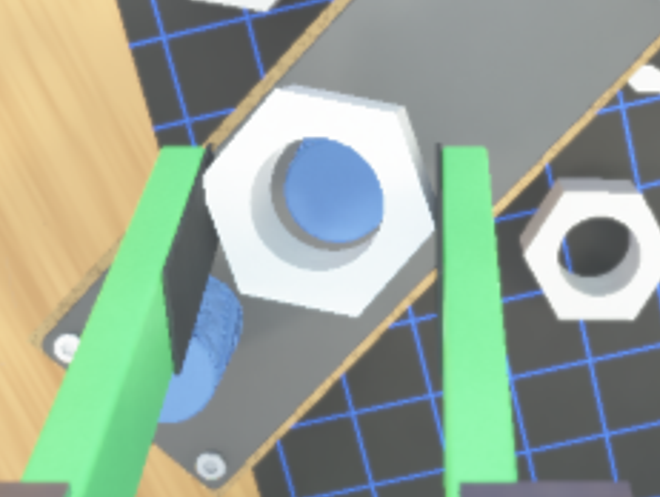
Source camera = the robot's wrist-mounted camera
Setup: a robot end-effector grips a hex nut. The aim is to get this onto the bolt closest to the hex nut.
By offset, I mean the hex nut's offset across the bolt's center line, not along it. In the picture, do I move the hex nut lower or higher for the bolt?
Move it lower in the picture.
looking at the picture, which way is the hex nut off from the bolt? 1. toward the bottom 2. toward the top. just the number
2
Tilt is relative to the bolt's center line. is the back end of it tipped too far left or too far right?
left
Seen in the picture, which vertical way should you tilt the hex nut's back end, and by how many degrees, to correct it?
Down, 5°
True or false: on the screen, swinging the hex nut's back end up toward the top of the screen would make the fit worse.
True
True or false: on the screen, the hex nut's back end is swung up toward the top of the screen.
True
